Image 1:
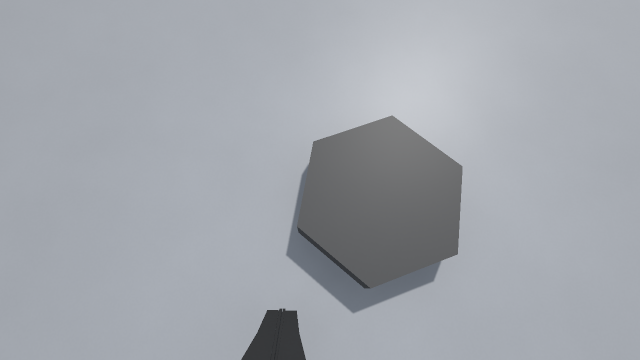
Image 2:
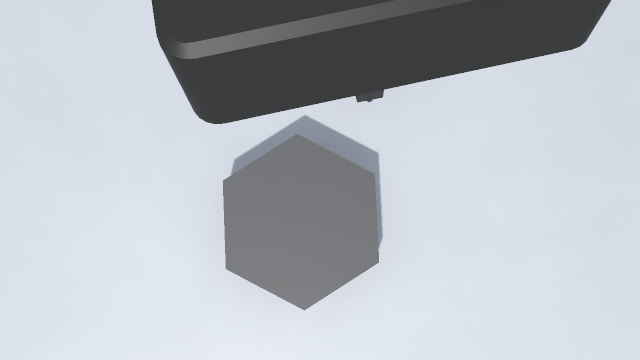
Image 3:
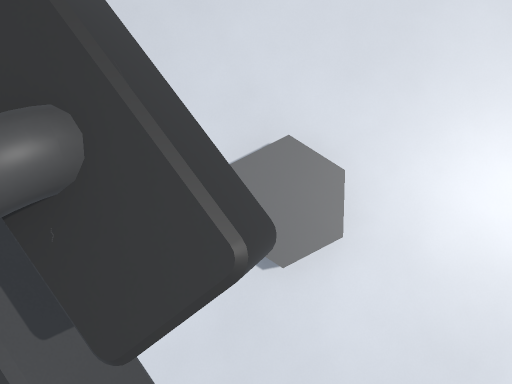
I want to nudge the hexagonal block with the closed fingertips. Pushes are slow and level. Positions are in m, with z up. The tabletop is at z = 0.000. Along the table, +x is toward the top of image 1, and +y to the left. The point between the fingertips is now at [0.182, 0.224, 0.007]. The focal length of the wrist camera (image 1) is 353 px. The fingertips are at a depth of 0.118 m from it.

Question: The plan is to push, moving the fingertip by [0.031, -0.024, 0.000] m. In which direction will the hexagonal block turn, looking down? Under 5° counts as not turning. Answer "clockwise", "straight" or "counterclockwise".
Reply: straight

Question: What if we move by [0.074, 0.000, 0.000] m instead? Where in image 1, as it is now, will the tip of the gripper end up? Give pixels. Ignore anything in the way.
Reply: [288, 126]
